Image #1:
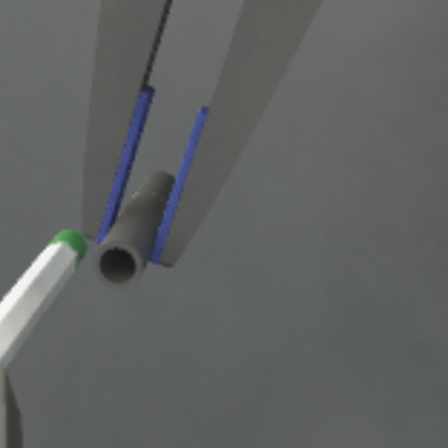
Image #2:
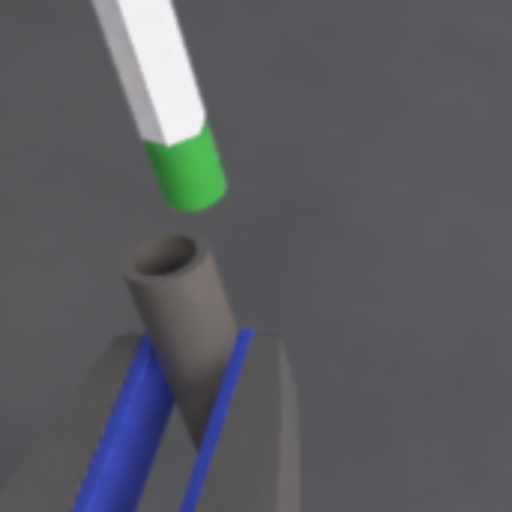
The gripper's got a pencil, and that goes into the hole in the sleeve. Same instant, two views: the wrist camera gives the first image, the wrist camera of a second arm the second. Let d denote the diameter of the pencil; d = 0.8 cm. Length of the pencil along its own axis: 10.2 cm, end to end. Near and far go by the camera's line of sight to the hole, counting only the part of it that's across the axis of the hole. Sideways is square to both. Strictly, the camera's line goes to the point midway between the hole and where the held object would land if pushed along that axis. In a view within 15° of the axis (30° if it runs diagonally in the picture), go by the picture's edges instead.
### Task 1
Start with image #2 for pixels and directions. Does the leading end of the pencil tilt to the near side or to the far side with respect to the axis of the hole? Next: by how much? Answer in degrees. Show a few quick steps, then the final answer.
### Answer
If it were straight, the pencil would be seen about 58° from end-on
It's seen about 57° from end-on
Its rear end leans 58 - 57 = 1° to the near side, so its leading end points to the far side
Final answer: 1 degree to the far side
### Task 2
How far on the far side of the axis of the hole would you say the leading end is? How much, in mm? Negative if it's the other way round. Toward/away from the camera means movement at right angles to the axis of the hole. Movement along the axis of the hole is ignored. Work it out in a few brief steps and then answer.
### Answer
Image #2: leading end at (196,197), hole at (164,255)
Image #1: leading end at (71,245), hole at (117,265)
Let g be the gap along the axis, d the offset away from image #2's camera, and s the offset to the right in image #2
s ≈ 6.6 mm
In image #2 it looks 5.6 mm out along the axis: 0.83 g + 0.56 d - 0.01 s = 5.6
In image #1 it looks -11.8 mm across the axis (right is positive): 0.63 d - 0.78 s = -11.8
Solving: g = 14.0 mm, d = -10.6 mm
Final answer: -10.6
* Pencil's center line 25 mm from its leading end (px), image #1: (45,279)
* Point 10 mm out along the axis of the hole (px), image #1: (109,279)
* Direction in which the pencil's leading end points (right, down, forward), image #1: [0.13, -0.47, 0.88]
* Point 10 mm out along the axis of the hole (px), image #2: (141,195)
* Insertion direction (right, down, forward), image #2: [0.10, 0.67, 0.74]
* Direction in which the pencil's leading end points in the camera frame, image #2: [0.09, 0.66, 0.74]
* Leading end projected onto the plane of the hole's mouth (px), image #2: (225,283)
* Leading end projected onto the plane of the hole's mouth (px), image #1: (83,227)
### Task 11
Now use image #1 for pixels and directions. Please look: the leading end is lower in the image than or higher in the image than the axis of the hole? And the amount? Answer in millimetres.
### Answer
9.4 mm higher
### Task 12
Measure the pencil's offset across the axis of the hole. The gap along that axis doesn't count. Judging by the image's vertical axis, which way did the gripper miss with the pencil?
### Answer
Up
